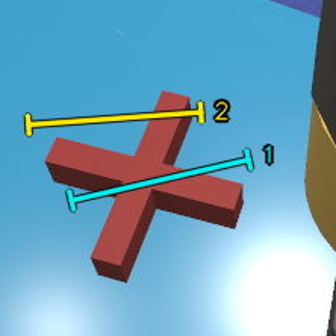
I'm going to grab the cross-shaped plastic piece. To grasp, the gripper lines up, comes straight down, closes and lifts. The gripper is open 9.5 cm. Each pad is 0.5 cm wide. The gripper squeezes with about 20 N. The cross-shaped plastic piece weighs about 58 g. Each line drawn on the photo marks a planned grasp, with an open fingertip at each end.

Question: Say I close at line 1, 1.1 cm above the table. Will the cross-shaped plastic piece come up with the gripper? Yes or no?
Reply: Yes
